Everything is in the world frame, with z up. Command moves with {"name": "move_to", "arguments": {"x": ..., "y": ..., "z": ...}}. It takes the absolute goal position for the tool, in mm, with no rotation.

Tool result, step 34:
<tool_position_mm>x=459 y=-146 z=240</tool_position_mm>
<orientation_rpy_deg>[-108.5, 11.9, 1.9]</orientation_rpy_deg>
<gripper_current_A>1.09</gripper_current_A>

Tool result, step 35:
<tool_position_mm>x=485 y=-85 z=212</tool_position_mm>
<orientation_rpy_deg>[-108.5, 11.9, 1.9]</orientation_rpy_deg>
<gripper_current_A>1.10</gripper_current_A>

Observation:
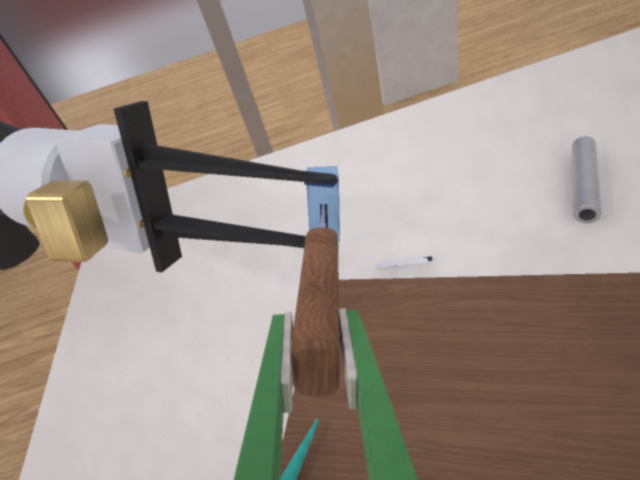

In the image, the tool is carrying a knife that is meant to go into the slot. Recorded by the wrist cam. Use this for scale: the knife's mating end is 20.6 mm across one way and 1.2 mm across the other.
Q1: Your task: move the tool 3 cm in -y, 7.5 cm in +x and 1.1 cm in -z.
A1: {"name": "move_to", "arguments": {"x": 560, "y": -115, "z": 201}}
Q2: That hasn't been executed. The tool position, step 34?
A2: x=459 y=-146 z=240
